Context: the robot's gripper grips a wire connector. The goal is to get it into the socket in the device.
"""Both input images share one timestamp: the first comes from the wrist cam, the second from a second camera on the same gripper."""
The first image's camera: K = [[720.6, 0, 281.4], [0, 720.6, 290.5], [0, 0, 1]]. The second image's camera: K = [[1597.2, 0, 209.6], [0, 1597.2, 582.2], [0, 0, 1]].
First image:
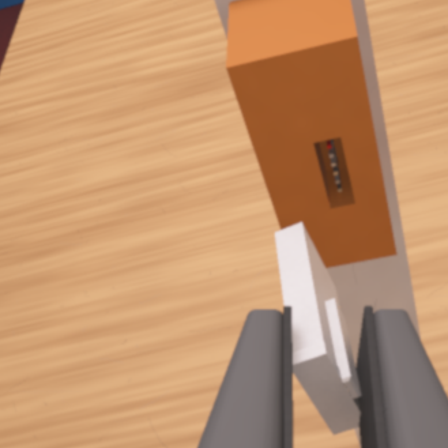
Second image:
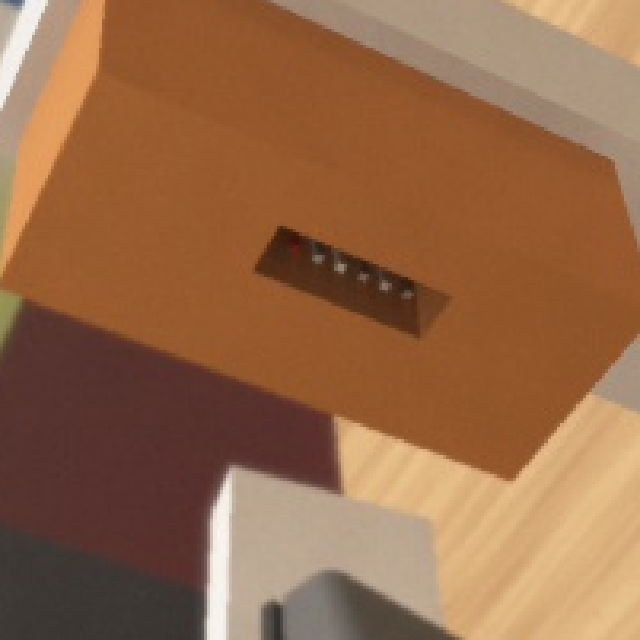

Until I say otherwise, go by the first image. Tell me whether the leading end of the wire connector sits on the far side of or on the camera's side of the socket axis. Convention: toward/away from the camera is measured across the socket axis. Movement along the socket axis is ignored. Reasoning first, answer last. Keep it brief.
The first image: leading end at (305, 259), socket at (335, 174)
The second image: leading end at (321, 513), socket at (352, 284)
Let g be the gap along the axis, d the offset away from the first image's camera, and s the offset to the right in the first image
s ≈ -6.2 mm
In the first image it looks 12.7 mm out along the axis: 0.63 g + 0.78 d + 0.03 s = 12.7
In the second image it looks -3.6 mm across the axis (right is positive): 0.76 d + 0.65 s = -3.6
Solving: g = 19.8 mm, d = 0.6 mm
Final answer: Far side
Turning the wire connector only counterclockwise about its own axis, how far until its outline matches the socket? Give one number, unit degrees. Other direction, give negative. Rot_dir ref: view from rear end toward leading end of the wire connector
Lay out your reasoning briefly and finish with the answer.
Across its leading end, its midline runs from (292, 264) to (319, 254)
Matched to the socket, that would run from (292, 263) to (319, 256)
So it's rolled about 9° counterclockwise
Final answer: -9
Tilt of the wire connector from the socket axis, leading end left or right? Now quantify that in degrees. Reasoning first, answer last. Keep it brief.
Leading end at (305, 259)
20 mm back along its center line: (322, 353)
If it were straight, that would be at (312, 360)
The difference has a component of 10.3 px right
At about 7.17 px/mm, that's 10.3 / 7.17 = 1.4 mm
Its rear end leans asin(1.4 / 20) = 4° that way, so its leading end points left
Final answer: Left, 4°
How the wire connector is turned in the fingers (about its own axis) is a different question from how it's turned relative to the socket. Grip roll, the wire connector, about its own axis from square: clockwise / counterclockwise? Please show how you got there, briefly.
Across its leading end, its midline runs from (292, 264) to (319, 254)
Square in the fingers, that would run from (291, 260) to (320, 258)
So it's rolled about 23° counterclockwise
Final answer: Counterclockwise
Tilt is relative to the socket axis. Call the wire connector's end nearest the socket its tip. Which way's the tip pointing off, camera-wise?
Away from the camera.
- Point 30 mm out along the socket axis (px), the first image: (350, 302)
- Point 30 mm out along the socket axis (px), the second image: (376, 564)
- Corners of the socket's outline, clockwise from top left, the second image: (279, 224), (452, 296), (421, 339), (251, 271)
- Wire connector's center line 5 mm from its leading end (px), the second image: (323, 558)
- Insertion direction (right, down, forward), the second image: [0.01, -0.73, 0.68]
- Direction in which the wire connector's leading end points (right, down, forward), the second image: [0.03, -0.66, 0.75]
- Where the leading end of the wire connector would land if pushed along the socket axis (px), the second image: (312, 340)
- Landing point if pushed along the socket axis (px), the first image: (300, 181)
